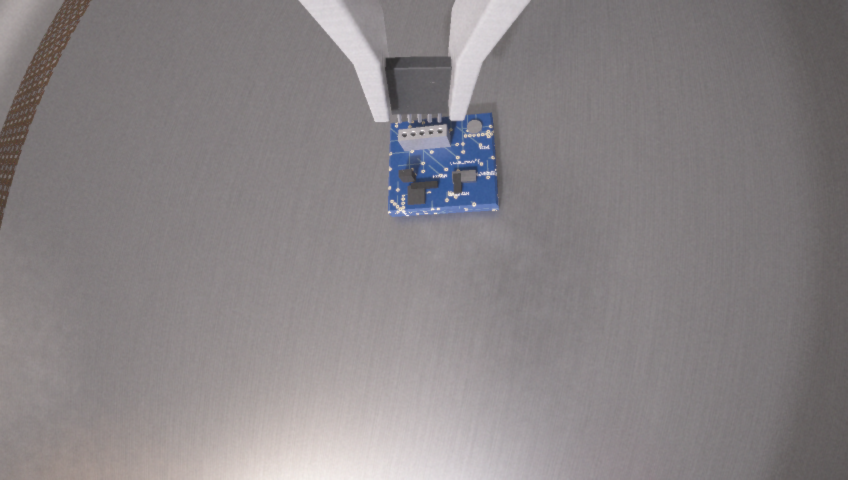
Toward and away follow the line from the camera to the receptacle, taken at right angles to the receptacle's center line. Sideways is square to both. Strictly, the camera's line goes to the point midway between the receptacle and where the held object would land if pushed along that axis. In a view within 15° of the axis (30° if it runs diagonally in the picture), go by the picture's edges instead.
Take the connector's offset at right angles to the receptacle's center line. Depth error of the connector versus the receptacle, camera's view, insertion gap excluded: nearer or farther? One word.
nearer
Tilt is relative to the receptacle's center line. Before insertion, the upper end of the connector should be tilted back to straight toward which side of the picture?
Left
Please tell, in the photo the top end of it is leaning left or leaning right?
right
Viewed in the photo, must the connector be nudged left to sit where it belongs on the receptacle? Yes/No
Yes
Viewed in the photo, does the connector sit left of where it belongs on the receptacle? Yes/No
No
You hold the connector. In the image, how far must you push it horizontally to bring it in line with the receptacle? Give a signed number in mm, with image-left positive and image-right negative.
+1.2 mm
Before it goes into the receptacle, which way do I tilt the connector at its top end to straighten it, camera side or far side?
Far side
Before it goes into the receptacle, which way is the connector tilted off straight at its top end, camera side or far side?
Camera side
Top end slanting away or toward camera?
toward
